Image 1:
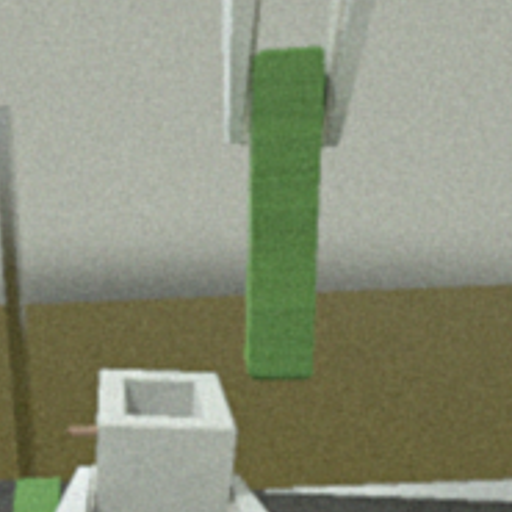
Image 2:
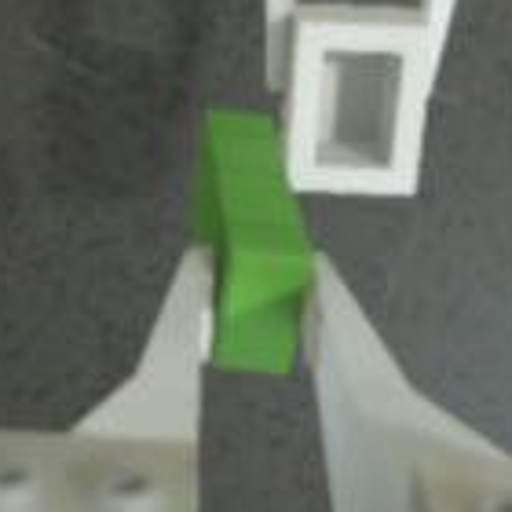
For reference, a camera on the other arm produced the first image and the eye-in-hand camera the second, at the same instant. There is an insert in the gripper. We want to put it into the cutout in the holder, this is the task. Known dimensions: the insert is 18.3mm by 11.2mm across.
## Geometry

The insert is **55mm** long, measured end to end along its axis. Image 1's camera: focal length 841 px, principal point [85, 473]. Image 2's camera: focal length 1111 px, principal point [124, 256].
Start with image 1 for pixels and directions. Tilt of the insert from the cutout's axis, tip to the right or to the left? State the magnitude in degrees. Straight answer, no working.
Right, 5.1 degrees
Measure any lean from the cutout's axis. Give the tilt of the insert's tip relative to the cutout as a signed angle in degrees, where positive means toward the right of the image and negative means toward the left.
+5.1°
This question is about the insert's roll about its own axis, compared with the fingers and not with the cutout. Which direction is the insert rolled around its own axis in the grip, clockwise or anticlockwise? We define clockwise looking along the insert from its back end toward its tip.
Clockwise
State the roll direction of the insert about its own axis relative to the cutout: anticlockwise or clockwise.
Clockwise
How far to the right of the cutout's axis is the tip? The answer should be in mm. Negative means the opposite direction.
21
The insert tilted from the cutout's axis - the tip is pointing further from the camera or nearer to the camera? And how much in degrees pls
Nearer, 5.6 degrees
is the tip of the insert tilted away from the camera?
no
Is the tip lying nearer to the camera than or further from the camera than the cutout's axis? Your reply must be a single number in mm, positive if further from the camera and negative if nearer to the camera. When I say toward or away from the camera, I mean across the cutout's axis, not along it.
12
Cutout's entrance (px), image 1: [162, 396]
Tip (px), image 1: [276, 371]
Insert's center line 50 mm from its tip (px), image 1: [284, 85]
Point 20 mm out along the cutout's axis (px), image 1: [170, 286]
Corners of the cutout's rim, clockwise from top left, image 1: [124, 377], [195, 380], [206, 417], [125, 414]
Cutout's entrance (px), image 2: [357, 110]
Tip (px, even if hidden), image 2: [228, 159]
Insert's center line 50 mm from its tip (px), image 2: [257, 299]
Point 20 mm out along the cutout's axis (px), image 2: [372, 140]
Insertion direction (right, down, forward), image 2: [0.08, -0.36, 0.93]
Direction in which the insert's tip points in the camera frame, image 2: [0.01, -0.46, 0.89]
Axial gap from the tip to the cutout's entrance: 3 mm
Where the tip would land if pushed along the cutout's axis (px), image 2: [228, 154]
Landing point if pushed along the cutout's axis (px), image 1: [275, 385]
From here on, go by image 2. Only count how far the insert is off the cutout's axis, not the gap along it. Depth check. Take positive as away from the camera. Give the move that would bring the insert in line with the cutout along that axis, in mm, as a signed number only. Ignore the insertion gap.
-2
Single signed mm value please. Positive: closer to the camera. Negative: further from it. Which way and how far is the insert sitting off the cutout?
-2
